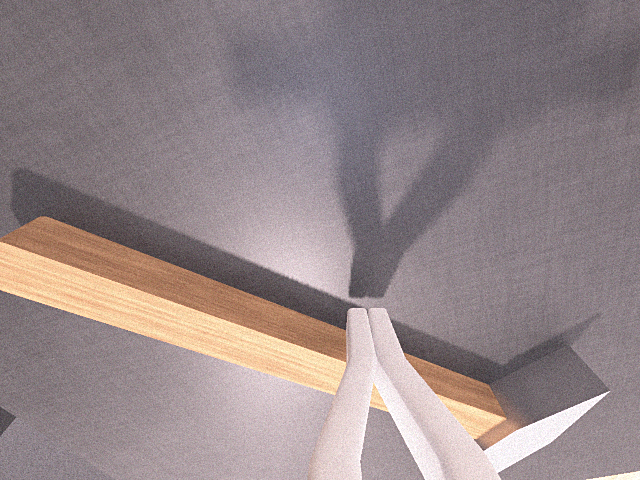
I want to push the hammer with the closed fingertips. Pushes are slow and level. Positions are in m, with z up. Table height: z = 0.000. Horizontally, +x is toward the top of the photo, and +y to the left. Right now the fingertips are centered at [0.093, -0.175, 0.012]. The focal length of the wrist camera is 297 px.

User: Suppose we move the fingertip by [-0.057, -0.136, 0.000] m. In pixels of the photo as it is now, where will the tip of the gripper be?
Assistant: [614, 397]

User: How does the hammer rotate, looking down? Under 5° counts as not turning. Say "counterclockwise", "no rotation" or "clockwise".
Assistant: clockwise

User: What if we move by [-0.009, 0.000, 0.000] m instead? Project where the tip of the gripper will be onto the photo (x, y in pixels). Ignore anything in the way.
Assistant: [363, 338]
